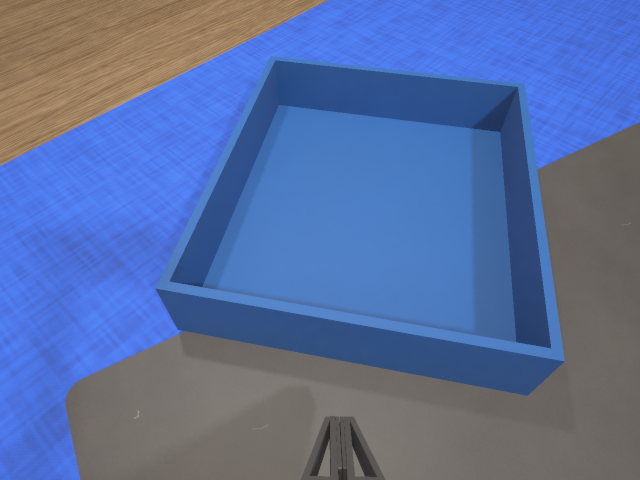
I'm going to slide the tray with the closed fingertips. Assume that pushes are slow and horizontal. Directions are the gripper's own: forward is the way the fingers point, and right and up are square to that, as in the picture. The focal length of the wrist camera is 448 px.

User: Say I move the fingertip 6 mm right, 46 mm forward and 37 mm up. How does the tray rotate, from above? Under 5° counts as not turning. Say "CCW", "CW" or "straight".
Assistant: straight
